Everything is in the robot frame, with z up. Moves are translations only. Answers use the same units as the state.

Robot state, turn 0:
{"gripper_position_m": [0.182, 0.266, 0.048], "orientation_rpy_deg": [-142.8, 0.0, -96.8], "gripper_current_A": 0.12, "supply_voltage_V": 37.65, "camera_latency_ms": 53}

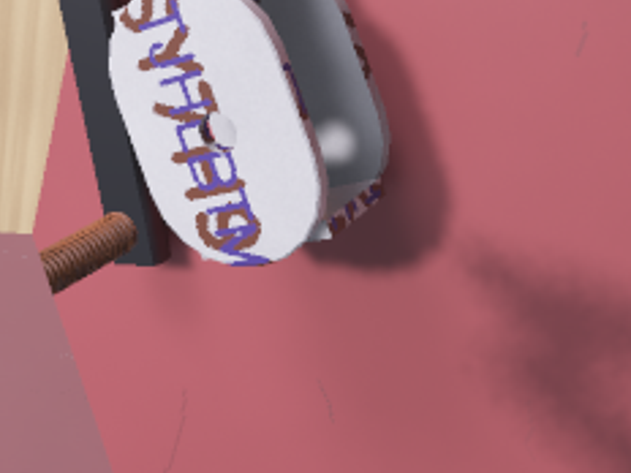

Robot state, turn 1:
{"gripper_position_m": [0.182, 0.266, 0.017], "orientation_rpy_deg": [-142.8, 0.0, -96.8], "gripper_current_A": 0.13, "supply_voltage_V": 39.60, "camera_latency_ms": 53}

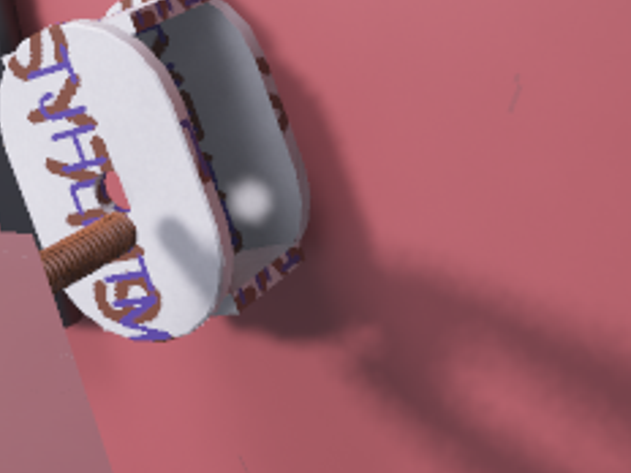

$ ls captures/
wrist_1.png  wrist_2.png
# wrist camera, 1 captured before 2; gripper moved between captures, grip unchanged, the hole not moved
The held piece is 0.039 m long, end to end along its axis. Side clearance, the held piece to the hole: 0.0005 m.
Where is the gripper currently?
[0.182, 0.266, 0.017]

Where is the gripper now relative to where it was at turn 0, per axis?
[0.000, 0.000, -0.031]

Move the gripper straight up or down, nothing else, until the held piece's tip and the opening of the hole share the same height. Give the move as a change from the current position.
[0.000, 0.000, -0.008]
